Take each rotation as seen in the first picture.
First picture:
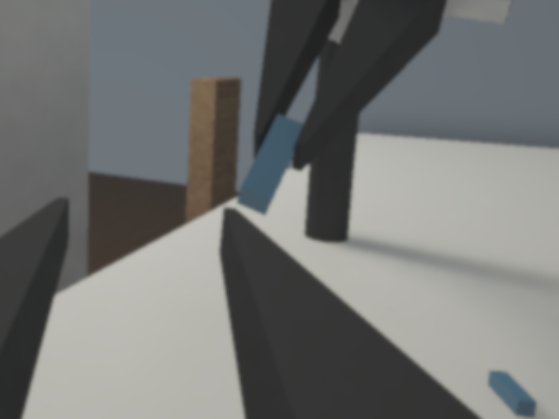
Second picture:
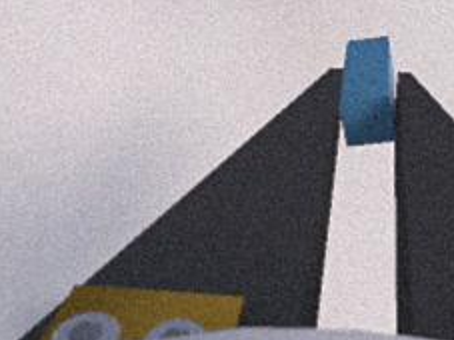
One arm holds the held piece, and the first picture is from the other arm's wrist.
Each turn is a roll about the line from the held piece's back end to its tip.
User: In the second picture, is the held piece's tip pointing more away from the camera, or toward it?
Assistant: Away
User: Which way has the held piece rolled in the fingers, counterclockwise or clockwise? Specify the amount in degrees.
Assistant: Clockwise, 11°
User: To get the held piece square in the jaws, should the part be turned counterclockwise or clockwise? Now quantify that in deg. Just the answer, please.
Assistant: Counterclockwise, 11°
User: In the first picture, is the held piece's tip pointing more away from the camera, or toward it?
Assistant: Toward
